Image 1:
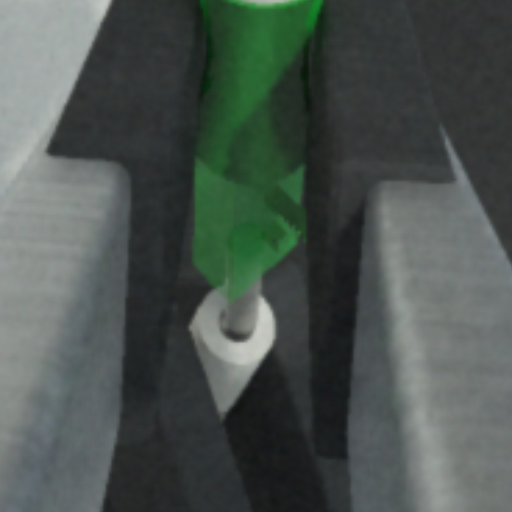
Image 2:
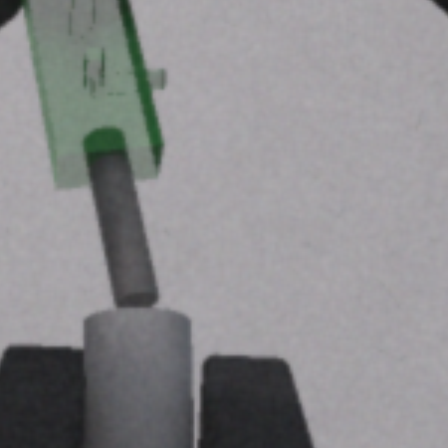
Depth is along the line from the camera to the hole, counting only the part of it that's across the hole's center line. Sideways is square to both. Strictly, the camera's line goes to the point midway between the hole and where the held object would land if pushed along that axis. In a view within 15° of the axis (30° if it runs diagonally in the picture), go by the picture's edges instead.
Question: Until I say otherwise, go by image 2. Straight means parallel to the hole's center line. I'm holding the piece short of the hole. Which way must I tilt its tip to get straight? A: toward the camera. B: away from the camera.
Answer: B
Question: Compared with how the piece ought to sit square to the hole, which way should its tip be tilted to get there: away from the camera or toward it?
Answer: Away from the camera
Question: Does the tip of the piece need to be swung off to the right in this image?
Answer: No.
